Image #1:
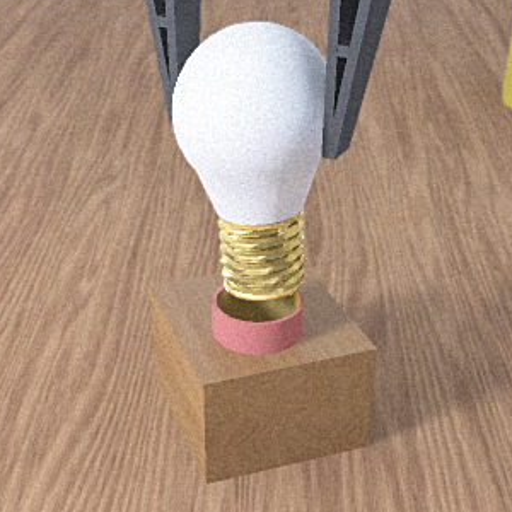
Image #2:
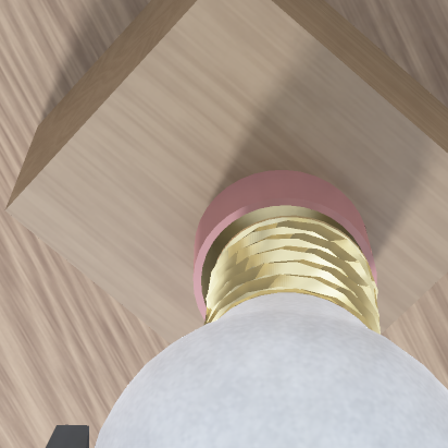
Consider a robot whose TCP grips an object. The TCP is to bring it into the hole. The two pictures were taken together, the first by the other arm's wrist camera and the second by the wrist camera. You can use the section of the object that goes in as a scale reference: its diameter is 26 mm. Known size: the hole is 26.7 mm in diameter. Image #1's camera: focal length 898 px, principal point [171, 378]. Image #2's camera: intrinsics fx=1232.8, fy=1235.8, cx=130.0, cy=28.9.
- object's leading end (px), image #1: [263, 282]
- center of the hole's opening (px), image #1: [257, 299]
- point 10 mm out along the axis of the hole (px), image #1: [258, 272]
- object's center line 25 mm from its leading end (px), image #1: [259, 209]
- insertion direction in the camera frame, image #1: [0.04, 0.81, 0.59]
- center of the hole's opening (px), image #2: [284, 282]
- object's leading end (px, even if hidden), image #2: [292, 287]
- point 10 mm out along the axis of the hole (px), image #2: [288, 313]
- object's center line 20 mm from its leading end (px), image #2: [291, 355]
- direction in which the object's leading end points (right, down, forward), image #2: [0.14, -0.28, 0.95]
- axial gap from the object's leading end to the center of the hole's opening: 5.5 mm
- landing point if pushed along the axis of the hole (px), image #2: [290, 271]
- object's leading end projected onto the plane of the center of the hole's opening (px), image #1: [263, 297]
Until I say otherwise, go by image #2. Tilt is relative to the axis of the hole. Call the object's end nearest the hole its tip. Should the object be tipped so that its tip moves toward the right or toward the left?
Its tip should move toward the left.
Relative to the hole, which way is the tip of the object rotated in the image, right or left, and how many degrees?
Right, 4 degrees
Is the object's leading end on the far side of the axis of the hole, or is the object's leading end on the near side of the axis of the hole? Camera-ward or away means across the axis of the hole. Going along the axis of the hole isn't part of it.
near side
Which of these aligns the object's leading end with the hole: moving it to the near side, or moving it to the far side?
far side
